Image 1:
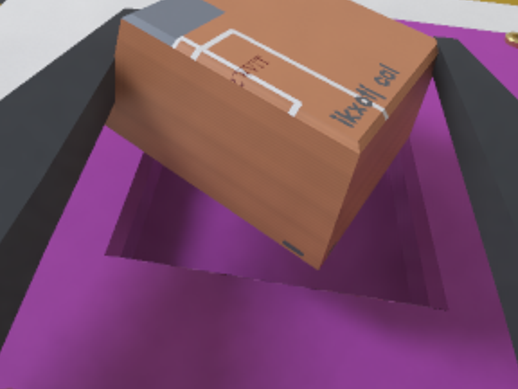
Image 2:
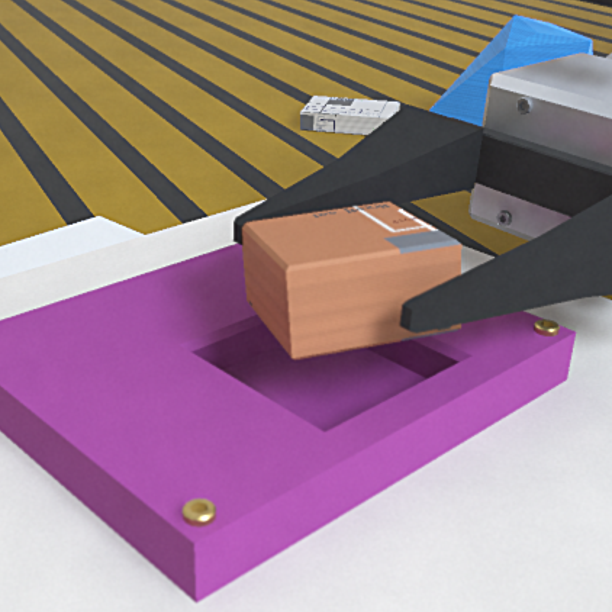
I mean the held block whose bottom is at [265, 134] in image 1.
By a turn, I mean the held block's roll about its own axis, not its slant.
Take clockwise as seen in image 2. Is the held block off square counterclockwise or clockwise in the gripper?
clockwise

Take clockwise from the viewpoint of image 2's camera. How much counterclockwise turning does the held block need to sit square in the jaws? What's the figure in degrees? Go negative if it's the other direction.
+26

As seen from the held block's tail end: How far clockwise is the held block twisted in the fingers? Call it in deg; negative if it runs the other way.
+26

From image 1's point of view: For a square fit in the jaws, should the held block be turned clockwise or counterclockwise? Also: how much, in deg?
counterclockwise, 26°
